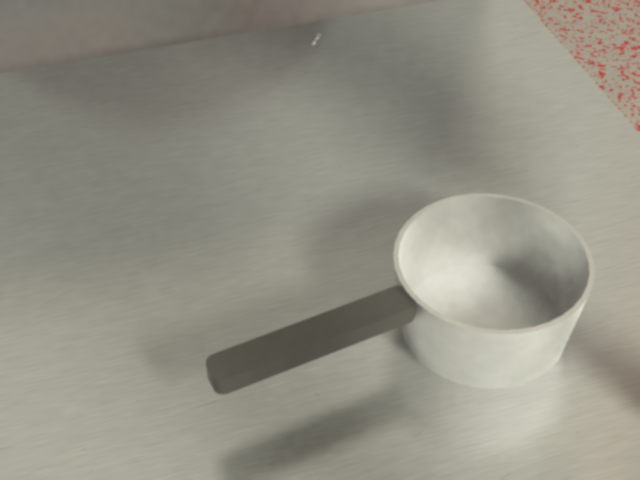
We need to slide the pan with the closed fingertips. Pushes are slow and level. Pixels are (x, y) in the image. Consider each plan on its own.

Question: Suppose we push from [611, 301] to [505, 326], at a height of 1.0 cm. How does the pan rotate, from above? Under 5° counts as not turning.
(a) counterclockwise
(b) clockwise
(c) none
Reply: b

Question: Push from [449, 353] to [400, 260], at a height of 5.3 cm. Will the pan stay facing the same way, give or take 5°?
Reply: No
